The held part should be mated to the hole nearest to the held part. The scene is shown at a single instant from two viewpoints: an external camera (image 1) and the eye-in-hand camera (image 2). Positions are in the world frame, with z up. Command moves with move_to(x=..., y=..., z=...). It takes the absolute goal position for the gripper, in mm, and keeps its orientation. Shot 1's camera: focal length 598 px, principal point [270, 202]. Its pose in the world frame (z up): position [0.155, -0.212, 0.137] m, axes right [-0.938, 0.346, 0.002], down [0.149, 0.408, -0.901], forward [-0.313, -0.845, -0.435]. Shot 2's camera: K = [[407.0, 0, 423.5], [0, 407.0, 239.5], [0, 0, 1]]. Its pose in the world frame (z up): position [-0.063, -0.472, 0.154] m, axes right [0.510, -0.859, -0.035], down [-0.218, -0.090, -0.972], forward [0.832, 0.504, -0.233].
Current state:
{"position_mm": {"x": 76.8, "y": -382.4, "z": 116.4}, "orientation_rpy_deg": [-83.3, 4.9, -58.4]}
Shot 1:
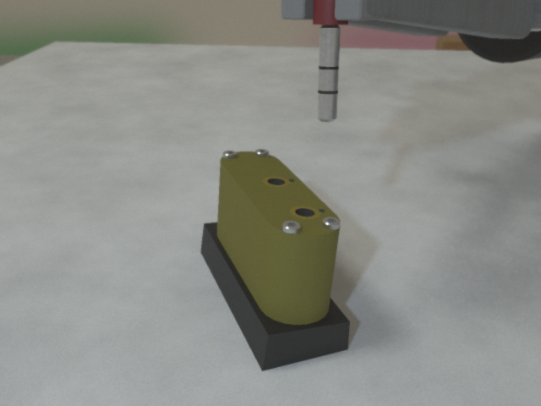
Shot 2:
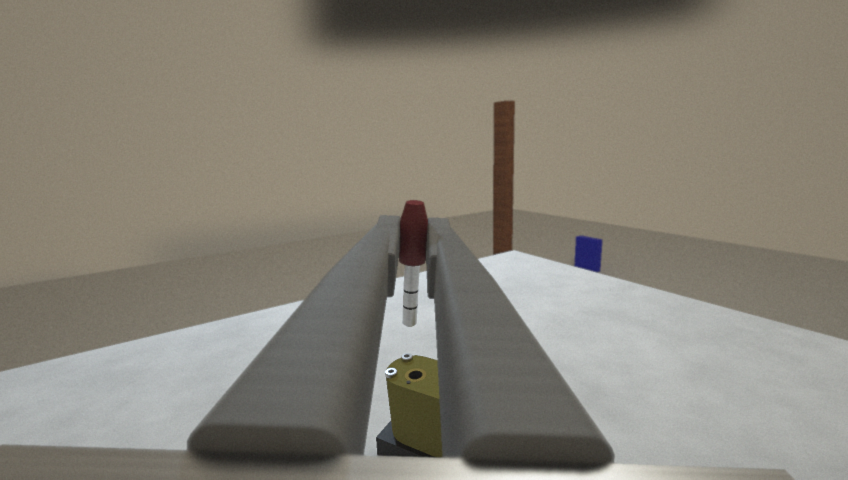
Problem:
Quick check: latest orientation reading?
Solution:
[-83.3, 4.9, -58.4]
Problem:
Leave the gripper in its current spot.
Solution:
move_to(x=76.8, y=-382.4, z=116.4)
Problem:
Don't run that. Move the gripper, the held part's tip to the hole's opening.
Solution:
move_to(x=85.1, y=-379.0, z=86.1)
